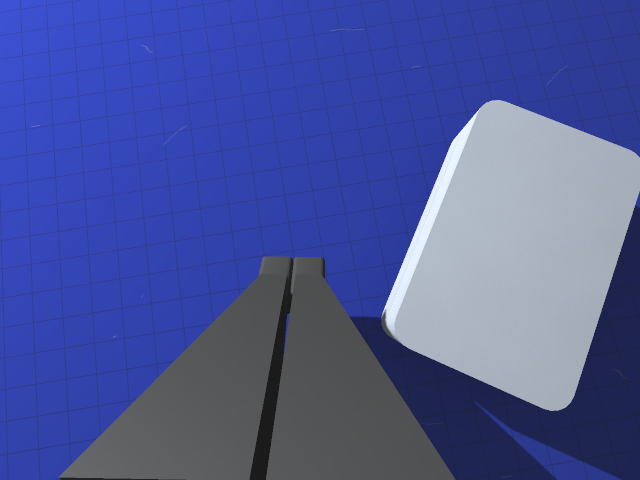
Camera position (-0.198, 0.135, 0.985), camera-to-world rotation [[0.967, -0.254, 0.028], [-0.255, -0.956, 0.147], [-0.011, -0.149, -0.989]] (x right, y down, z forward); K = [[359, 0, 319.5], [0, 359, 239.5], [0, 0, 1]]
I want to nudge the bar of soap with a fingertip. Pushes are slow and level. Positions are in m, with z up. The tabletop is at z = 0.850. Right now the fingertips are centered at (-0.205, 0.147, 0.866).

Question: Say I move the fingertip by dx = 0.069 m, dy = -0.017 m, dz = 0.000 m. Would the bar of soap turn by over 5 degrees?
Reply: Yes

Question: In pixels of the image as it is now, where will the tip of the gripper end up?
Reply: (508, 262)

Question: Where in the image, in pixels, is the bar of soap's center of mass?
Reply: (503, 250)

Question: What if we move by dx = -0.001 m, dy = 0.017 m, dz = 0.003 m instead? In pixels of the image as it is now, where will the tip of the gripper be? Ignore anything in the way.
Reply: (278, 218)

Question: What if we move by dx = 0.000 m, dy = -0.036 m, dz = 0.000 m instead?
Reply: (321, 376)
